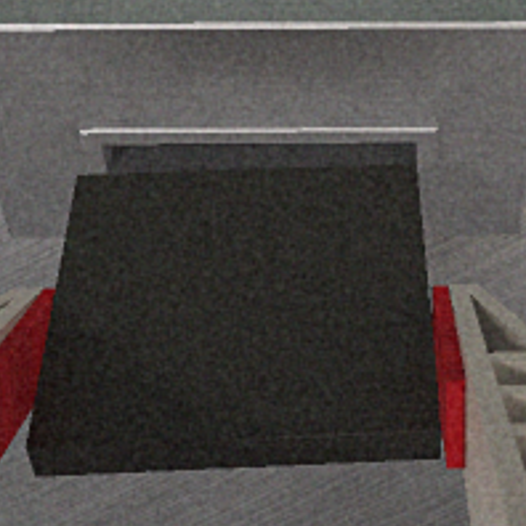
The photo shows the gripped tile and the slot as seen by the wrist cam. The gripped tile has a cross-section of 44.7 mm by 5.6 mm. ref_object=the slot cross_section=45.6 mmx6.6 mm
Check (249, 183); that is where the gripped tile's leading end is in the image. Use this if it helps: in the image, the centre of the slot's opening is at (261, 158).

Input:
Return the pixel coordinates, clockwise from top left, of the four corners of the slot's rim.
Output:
(100, 144), (417, 142), (416, 171), (108, 173)

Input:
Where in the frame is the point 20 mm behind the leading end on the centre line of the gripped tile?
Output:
(244, 299)

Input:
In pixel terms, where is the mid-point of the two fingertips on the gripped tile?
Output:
(247, 322)

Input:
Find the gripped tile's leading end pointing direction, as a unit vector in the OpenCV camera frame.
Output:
[-0.06, -0.66, 0.75]

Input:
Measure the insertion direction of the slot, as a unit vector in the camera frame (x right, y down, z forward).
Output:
[-0.02, -0.74, 0.67]

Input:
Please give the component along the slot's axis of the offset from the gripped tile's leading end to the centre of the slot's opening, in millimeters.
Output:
13

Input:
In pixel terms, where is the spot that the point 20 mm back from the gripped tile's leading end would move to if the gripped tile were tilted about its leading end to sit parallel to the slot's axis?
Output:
(239, 310)

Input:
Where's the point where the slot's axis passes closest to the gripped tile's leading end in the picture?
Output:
(256, 229)

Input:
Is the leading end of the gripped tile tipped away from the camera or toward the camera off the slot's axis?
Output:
away

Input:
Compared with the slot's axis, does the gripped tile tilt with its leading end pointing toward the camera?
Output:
no

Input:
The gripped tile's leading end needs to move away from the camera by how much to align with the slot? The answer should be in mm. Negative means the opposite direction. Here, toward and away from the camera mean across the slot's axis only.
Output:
10

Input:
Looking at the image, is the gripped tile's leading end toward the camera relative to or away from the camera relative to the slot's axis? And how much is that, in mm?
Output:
10 mm toward

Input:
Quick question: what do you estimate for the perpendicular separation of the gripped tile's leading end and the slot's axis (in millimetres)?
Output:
10
